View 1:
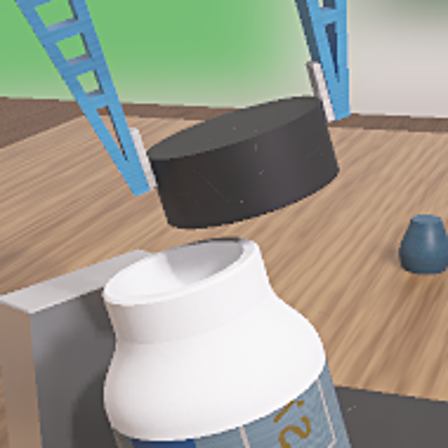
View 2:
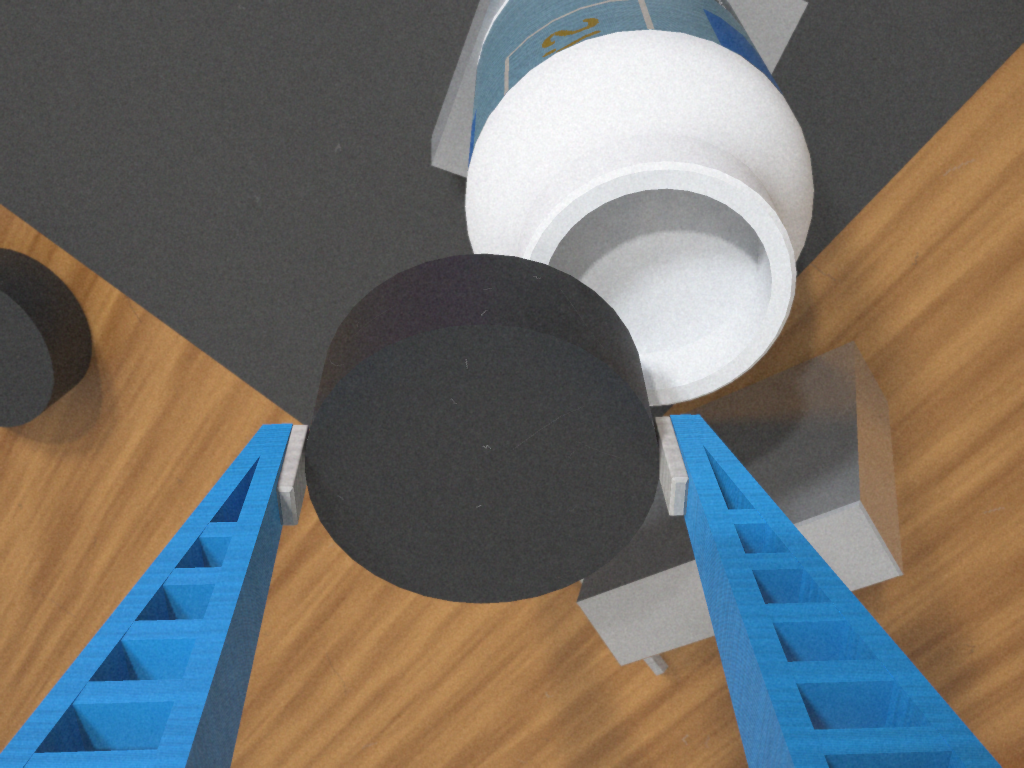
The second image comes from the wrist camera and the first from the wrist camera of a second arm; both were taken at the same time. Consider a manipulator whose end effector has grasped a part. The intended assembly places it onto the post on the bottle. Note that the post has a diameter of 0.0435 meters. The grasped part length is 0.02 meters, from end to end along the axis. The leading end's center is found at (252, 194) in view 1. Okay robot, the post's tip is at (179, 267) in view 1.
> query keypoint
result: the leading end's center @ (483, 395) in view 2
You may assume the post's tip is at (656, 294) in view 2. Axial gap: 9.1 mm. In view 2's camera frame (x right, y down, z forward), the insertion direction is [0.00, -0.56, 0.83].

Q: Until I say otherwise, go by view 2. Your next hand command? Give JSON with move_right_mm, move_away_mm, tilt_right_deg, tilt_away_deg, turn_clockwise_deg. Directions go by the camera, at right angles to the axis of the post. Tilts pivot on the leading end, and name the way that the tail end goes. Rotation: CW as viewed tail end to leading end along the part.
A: {"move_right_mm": 28.1, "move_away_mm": -10.3, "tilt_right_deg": -1, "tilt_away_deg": 0, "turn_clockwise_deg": 0}
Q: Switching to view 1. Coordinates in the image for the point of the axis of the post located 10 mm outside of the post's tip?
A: (168, 232)
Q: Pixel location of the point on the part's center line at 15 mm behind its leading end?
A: (236, 143)
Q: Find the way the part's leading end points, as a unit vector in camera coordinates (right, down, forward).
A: [0.31, 0.90, 0.30]
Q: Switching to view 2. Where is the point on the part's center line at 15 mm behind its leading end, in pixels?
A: (483, 455)
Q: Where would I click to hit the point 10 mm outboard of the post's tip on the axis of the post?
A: (663, 327)
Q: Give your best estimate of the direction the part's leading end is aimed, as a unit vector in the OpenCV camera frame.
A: [-0.02, -0.56, 0.83]
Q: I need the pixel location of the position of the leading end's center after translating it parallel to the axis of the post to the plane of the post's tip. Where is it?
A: (484, 364)
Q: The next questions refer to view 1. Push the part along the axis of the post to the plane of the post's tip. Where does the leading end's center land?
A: (261, 224)
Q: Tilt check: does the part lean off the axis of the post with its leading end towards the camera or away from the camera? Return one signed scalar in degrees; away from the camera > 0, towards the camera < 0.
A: 0
